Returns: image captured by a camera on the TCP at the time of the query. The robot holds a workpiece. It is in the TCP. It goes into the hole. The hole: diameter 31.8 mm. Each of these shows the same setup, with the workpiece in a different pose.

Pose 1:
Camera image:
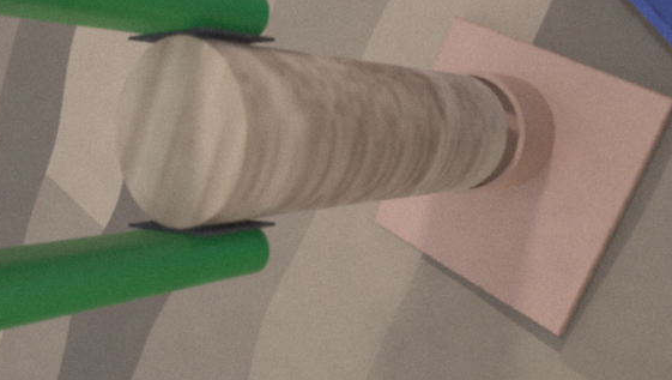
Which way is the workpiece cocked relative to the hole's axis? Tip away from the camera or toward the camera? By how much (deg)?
0°
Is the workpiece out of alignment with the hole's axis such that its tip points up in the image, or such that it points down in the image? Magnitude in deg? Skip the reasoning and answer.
0°
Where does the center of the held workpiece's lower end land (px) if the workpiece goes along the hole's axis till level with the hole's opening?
[463, 131]

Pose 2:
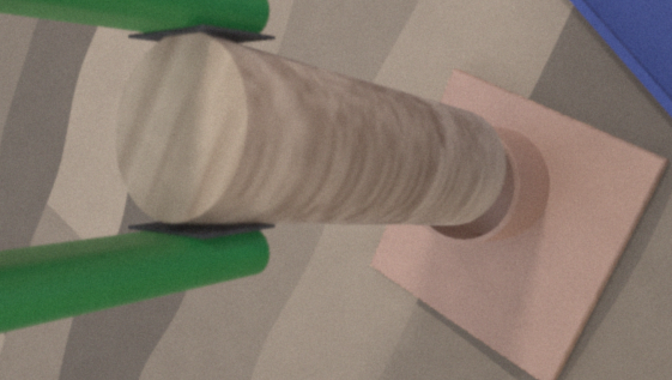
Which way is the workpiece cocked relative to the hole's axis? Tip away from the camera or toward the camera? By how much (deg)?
0°
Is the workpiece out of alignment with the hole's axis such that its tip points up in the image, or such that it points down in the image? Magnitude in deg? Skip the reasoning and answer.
down, 3°
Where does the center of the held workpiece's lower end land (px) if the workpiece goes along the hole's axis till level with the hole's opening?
[469, 166]

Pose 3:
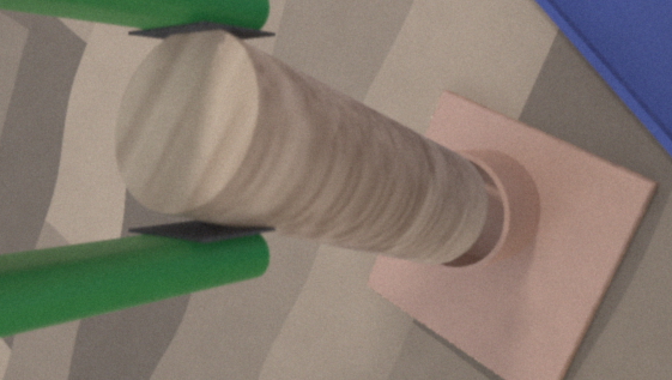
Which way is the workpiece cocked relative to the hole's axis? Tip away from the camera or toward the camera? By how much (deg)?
away, 6°
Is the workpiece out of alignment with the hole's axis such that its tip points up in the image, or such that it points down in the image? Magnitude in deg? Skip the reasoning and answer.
down, 12°
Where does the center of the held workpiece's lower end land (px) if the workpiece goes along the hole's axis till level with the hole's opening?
[452, 202]
